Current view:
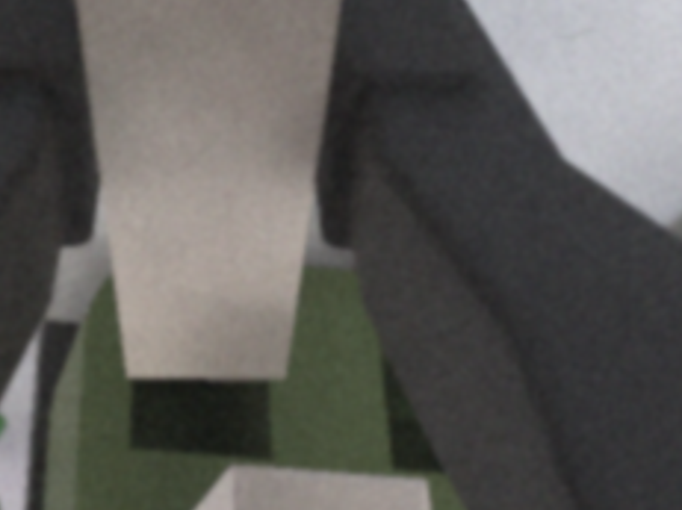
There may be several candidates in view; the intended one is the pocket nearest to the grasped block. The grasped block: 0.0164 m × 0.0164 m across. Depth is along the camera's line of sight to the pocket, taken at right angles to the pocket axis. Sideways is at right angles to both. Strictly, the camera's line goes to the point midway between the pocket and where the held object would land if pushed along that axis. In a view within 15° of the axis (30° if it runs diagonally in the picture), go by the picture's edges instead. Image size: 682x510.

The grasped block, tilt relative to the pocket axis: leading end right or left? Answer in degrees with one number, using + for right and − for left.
12

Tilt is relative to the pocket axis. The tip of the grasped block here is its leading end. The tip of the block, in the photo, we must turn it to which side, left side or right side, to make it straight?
left

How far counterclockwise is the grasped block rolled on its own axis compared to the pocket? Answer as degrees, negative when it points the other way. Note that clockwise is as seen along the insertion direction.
-1

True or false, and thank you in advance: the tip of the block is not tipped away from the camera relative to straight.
False
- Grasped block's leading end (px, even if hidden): (206, 308)
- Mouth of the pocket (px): (201, 383)
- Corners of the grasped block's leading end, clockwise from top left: (142, 247), (271, 248), (275, 373), (137, 371)
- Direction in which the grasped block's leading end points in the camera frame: [0.02, 0.61, 0.80]
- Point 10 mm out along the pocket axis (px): (221, 350)
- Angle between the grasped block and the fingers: 65°
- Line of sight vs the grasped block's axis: 24°

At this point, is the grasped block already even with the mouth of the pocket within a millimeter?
No
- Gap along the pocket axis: 18.2 mm
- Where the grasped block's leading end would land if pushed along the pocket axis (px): (170, 371)
